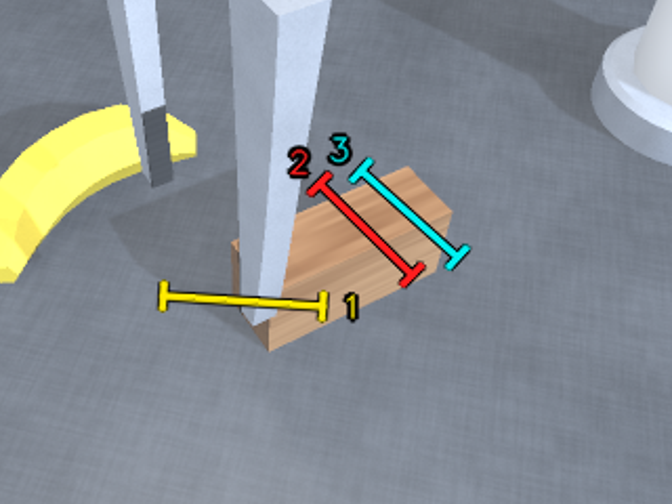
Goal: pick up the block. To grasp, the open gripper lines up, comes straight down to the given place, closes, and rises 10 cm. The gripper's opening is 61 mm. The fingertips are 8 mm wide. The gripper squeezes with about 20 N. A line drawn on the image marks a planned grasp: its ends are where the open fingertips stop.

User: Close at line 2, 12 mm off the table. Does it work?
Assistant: Yes
